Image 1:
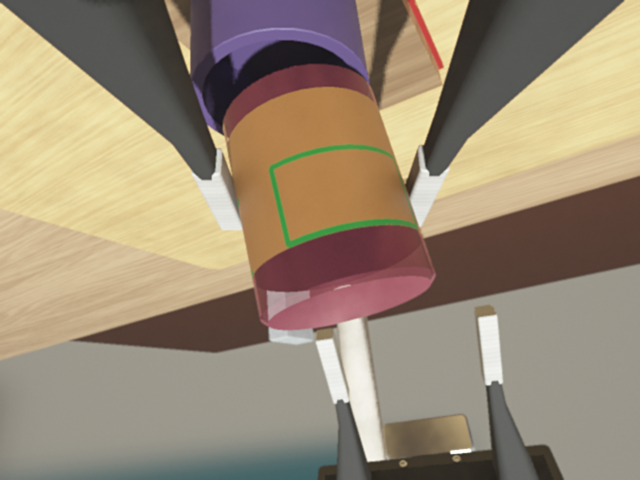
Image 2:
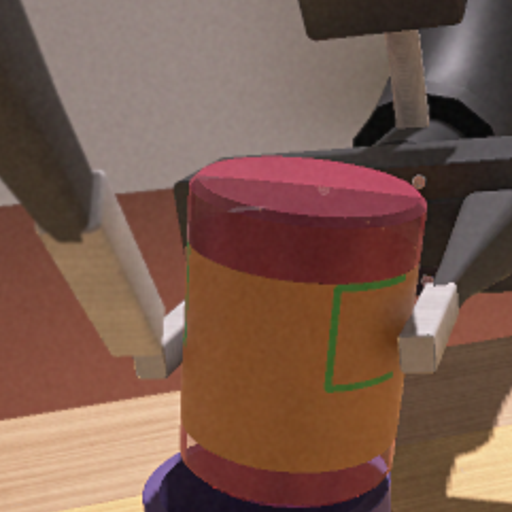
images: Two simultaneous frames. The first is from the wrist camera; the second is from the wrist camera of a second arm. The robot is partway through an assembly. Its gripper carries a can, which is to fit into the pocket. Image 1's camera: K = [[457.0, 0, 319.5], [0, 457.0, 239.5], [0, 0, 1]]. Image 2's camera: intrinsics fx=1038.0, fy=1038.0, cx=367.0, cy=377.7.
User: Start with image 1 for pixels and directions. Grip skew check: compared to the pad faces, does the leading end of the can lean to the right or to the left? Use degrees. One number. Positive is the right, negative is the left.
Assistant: -12.7
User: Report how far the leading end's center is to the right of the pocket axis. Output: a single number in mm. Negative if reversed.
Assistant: 6.3
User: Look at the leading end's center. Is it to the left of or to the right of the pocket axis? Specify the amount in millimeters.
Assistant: 6.3 mm right
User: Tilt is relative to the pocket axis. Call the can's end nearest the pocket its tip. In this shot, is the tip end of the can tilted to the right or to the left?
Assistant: It's tilted to the left.
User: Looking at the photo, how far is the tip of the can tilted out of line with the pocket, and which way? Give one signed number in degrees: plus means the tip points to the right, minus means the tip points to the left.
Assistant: -8.2°
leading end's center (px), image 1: [298, 116]
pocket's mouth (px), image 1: [281, 99]
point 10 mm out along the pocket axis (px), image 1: [282, 120]
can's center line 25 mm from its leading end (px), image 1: [313, 172]
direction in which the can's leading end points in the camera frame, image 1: [-0.23, -0.91, 0.35]
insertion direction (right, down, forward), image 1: [-0.09, -0.93, 0.36]
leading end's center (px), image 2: [286, 454]
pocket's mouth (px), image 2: [267, 480]
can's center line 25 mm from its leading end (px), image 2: [293, 372]
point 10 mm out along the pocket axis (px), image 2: [264, 448]
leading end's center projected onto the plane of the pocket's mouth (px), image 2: [288, 482]
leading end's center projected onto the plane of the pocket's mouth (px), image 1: [297, 98]
